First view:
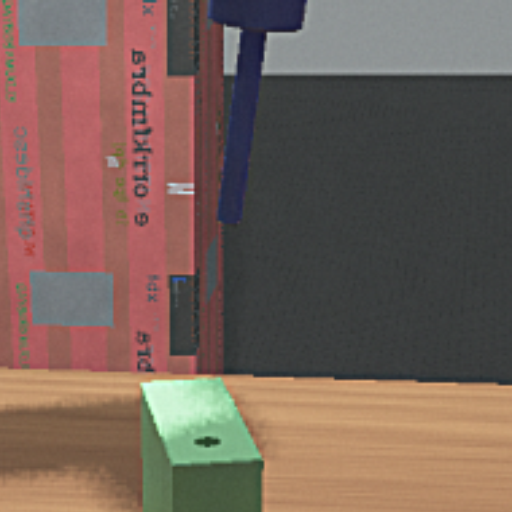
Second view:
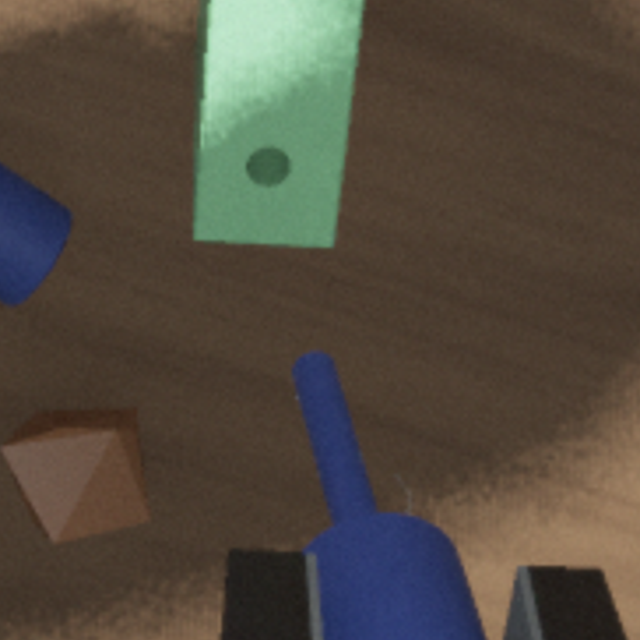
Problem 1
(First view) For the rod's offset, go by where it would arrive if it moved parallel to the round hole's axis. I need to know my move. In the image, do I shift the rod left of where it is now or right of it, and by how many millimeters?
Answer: Left of it, 3.5 mm
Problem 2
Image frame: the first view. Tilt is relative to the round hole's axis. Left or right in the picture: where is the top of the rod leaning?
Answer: Right
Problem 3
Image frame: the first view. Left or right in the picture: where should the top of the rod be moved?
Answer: Left
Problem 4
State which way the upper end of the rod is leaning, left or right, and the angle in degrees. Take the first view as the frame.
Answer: Right, 7 degrees
